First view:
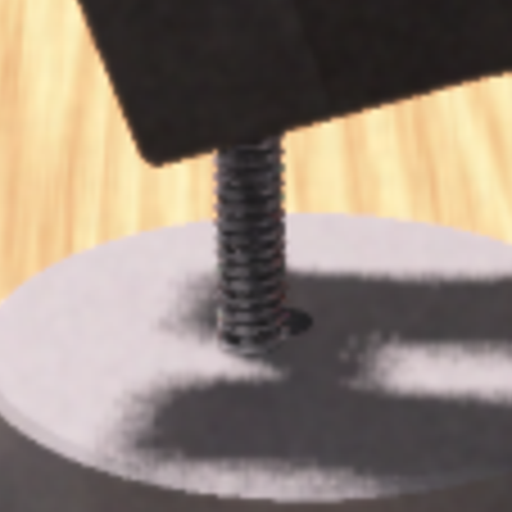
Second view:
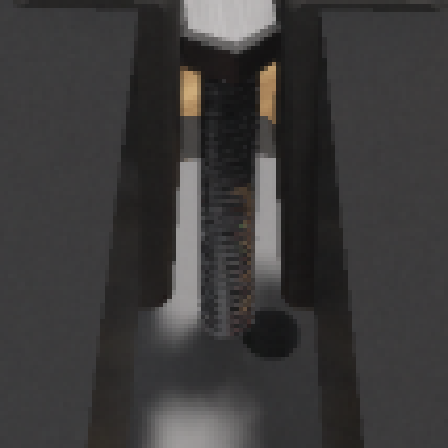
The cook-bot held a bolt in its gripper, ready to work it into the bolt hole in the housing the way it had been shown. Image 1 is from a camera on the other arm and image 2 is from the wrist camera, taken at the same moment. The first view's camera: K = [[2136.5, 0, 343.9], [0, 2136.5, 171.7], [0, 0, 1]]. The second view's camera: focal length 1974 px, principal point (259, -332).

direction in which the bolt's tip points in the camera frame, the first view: [0.00, 0.91, 0.41]
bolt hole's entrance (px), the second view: (270, 333)
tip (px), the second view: (226, 318)
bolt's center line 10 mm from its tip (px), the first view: (249, 175)
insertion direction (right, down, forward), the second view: [-0.08, 0.82, 0.56]
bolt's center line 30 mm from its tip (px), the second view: (229, 12)
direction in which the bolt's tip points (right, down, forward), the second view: [-0.02, 0.83, 0.56]
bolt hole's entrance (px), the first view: (276, 321)
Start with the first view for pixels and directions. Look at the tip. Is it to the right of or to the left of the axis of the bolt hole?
left
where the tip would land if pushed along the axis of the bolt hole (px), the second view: (226, 321)
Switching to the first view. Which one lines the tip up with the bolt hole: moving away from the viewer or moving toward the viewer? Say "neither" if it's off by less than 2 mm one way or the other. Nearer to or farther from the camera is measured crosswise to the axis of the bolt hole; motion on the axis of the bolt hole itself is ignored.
away
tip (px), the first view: (252, 339)
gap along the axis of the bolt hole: 0.3 mm
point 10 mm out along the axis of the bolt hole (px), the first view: (276, 157)
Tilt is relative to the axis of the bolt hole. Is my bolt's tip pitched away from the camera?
Yes.
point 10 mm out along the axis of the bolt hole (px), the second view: (283, 241)
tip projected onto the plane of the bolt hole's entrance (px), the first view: (252, 343)
